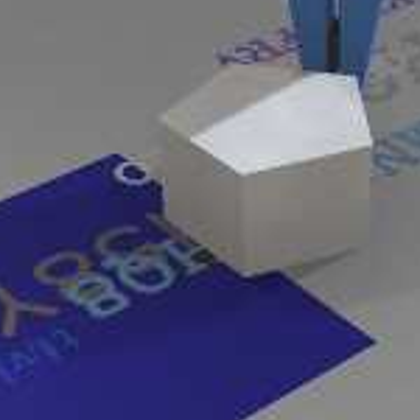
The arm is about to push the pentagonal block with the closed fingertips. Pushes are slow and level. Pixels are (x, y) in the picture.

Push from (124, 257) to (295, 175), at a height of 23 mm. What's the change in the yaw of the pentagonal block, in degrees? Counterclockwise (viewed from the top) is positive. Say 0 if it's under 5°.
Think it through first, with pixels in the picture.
In the picture, it goes mostly right.
The center of mass is at (272, 164). Projected to the push's height, it's at (272, 151).
The push's line passes below the center of mass.
Pushing right, below the center of mass, turns it counterclockwise.
Answer: 37
